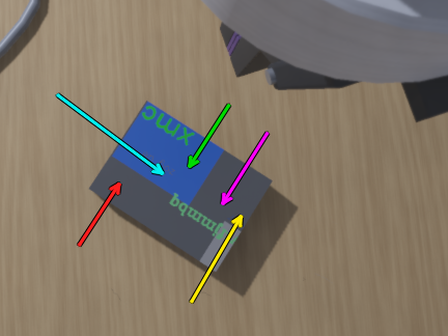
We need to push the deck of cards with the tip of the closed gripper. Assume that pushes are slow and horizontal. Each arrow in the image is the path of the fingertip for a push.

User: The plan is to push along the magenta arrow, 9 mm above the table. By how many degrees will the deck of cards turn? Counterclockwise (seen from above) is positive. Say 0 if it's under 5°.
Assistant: -35
